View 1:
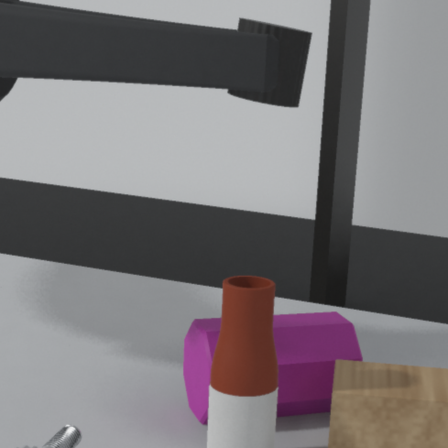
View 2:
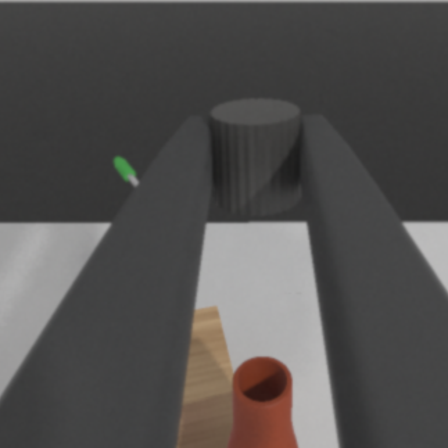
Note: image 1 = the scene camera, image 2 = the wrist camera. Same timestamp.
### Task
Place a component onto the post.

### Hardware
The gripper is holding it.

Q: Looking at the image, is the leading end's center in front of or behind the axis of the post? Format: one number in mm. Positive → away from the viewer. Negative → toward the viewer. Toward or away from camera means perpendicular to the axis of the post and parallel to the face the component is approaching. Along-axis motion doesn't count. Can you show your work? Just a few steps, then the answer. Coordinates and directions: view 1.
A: View 1: leading end at (263,99), post at (249,282)
View 2: leading end at (257,195), post at (262,379)
Let g be the gap along the axis, d the offset away from view 1's camera, and s the offset to the right in view 1
s ≈ 1.4 mm
In view 1 it looks 58.0 mm out along the axis: 0.96 g + 0.26 d = 58.0
In view 2 it looks -1.2 mm across the axis (right is positive): -0.94 d - 0.34 s = -1.2
Solving: g = 60.2 mm, d = 0.8 mm
So: 0.8
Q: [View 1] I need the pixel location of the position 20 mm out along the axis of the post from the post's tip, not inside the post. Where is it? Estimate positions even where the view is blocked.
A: (252,223)
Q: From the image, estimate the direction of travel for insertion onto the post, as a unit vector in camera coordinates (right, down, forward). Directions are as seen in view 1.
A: [-0.08, 0.95, 0.29]
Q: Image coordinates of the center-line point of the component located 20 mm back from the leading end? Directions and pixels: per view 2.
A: (255,122)
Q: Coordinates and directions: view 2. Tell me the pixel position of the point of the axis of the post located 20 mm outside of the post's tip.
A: (262,323)
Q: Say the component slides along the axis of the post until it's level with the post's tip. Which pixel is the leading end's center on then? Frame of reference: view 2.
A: (258,377)
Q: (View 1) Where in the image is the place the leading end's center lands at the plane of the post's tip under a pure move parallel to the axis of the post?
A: (253,281)
